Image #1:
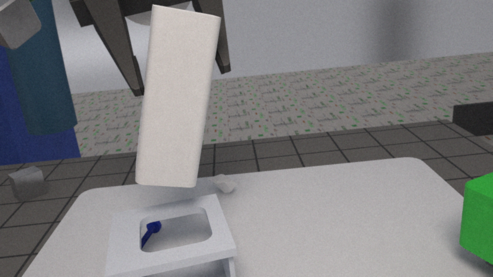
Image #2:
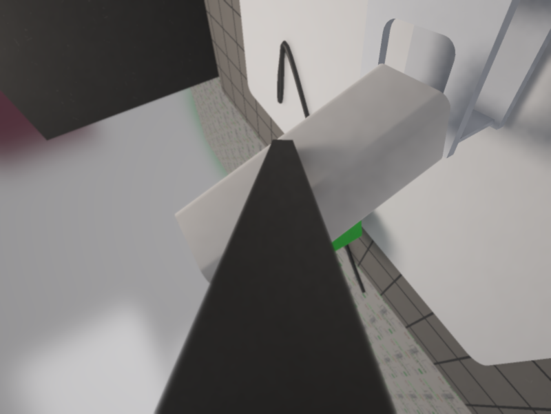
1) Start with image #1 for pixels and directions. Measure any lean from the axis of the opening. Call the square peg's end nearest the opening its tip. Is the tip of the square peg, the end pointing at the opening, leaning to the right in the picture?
No
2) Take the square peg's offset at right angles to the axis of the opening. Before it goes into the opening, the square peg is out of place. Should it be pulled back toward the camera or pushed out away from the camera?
Pulled back
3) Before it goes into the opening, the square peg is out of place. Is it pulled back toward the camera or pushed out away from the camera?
Pushed out
